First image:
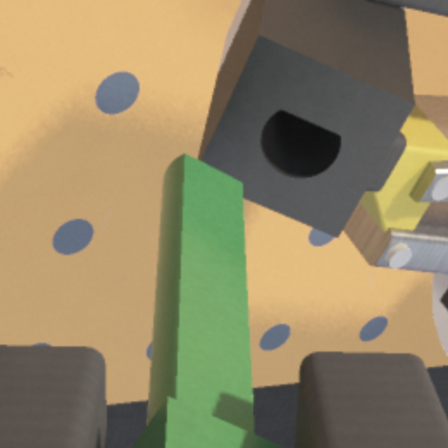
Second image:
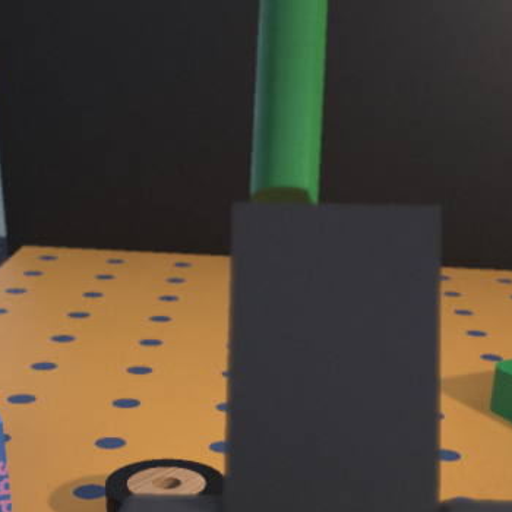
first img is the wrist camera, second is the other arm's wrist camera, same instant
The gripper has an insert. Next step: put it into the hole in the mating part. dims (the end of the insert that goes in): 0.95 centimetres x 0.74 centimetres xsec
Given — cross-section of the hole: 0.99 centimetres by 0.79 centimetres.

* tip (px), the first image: (202, 185)
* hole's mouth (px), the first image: (300, 142)
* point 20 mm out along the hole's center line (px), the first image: (294, 223)
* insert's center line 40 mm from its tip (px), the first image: (200, 400)
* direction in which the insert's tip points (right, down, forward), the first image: [0.00, -0.61, 0.79]
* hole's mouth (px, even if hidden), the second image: (336, 246)
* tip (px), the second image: (289, 201)
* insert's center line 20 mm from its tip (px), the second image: (298, 36)
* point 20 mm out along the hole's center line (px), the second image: (338, 74)
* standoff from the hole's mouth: 10 mm
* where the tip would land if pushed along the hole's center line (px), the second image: (288, 280)
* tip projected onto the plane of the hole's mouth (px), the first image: (210, 148)

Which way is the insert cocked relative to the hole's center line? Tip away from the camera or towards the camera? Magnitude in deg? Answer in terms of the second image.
away, 5.5°

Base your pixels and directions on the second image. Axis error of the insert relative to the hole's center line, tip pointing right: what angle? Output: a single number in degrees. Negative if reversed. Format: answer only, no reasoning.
-1.6

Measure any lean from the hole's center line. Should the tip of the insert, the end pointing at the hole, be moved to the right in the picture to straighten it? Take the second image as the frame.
Yes

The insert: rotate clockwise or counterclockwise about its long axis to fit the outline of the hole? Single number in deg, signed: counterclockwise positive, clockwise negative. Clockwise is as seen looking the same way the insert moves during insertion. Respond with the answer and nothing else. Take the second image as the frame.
7.2

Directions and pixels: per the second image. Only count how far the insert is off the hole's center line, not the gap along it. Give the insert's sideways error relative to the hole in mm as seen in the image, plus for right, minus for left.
-5 mm

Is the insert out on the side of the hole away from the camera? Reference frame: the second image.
Yes

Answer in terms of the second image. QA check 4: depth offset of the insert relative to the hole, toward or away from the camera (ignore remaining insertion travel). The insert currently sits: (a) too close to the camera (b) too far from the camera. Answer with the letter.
b
